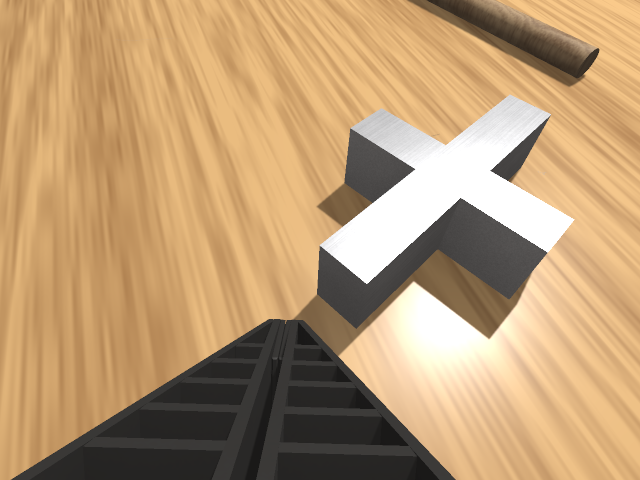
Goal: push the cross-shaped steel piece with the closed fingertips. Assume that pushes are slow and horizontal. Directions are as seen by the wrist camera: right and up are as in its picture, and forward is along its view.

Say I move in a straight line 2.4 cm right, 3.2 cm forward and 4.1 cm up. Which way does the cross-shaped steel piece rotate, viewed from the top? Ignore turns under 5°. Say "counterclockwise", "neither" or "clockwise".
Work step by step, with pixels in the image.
The push goes from (285, 342) to (354, 214).
In the image, it goes mostly up.
The center of mass is at (441, 198). Projected to the push's height, it's at (438, 207).
The push's line passes left of the center of mass.
Pushing up, left of the center of mass, turns it clockwise.
Answer: clockwise

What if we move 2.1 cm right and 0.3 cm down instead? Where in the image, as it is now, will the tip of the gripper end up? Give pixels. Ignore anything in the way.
(354, 351)

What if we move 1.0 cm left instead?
(252, 342)
